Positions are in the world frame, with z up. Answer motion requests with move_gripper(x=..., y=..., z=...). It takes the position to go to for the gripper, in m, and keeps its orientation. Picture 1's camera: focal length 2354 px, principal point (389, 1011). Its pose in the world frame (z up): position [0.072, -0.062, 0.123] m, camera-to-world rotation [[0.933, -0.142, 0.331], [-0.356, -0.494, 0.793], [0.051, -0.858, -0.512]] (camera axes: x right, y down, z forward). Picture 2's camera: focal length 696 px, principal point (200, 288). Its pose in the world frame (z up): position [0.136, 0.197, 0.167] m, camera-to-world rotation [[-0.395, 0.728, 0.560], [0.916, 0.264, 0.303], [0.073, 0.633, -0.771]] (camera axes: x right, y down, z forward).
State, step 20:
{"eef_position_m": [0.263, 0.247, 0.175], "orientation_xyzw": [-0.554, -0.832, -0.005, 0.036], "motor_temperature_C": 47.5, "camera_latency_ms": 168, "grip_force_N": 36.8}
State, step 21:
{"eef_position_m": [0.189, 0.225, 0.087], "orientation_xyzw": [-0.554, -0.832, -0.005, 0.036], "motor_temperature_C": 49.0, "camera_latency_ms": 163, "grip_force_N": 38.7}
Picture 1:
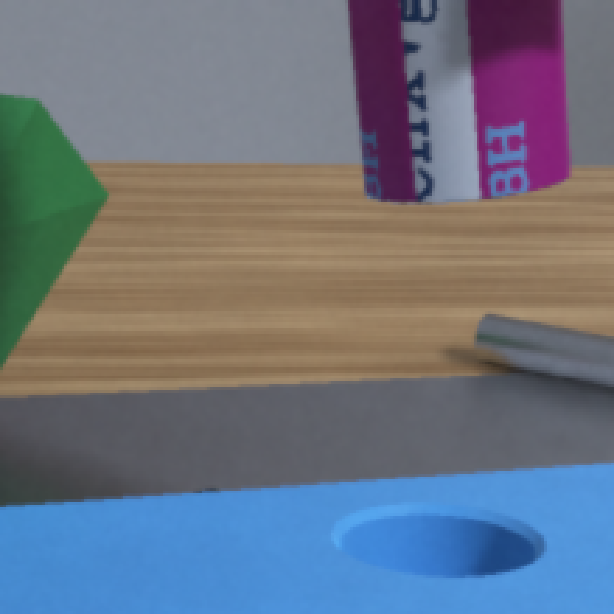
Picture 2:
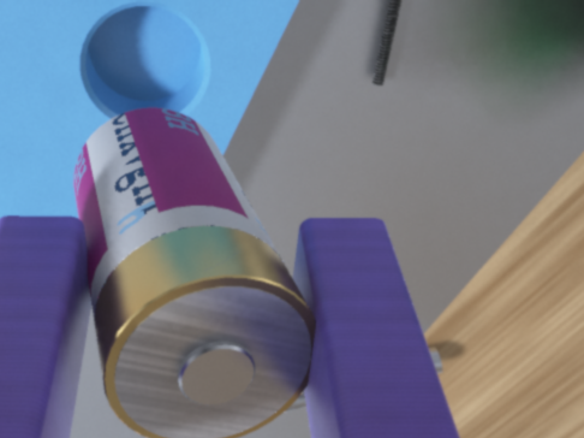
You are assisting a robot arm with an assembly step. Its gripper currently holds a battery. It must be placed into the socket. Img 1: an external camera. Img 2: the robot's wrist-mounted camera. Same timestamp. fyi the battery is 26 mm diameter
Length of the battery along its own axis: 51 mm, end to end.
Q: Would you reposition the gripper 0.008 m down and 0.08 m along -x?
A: move_gripper(x=0.109, y=0.225, z=0.079)
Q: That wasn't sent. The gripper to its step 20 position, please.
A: move_gripper(x=0.263, y=0.247, z=0.175)
